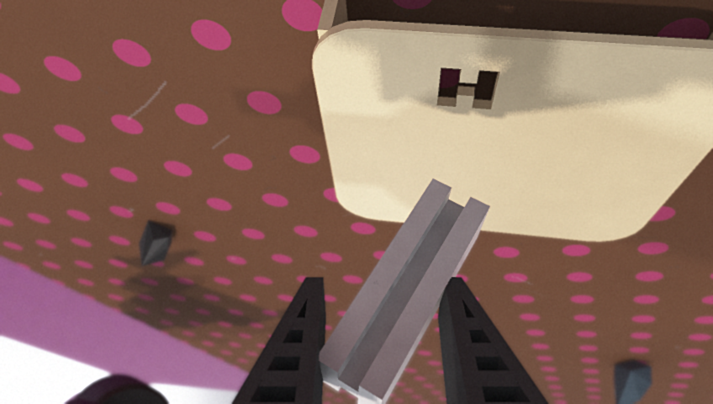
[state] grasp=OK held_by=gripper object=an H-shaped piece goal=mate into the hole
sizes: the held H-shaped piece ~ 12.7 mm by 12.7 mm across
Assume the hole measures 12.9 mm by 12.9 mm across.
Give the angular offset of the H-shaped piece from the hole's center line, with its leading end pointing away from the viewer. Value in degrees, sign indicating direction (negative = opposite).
7

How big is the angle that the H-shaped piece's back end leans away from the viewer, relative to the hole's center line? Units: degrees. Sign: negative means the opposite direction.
-7

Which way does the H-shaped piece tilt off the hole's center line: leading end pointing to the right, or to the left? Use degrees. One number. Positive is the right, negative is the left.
22

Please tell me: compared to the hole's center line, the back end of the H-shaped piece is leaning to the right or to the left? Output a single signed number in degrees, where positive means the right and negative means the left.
-22

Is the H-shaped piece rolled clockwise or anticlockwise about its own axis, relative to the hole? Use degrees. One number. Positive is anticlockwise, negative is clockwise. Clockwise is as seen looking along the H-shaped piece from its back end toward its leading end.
-3

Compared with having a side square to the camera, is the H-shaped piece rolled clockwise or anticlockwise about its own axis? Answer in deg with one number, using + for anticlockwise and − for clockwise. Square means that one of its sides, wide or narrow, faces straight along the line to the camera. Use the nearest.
7

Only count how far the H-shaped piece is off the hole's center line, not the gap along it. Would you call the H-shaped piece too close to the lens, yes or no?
No

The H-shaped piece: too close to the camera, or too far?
Too far
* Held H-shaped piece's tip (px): (455, 208)
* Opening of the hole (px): (466, 89)
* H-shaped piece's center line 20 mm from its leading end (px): (410, 284)
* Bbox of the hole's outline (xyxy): [436, 68, 500, 109]
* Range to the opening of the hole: 13.0 cm
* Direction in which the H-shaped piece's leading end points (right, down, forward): [0.51, -0.71, 0.47]
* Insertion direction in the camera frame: [0.14, -0.86, 0.48]
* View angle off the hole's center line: 48°
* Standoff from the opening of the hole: 30 mm
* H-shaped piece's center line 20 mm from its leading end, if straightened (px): (449, 299)
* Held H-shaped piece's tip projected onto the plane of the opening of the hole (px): (463, 98)
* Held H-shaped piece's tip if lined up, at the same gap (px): (459, 201)
